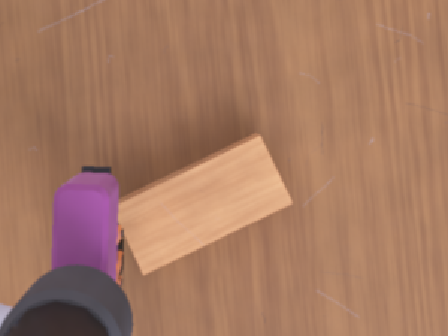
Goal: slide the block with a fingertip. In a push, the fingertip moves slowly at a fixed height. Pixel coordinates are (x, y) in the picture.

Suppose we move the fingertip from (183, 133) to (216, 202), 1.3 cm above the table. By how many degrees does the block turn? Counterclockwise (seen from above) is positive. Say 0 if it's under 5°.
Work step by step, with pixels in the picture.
In the picture, it goes mostly down.
The center of mass is at (201, 201).
The push's line passes right of the center of mass.
Pushing down, right of the center of mass, turns it clockwise.
Answer: -31
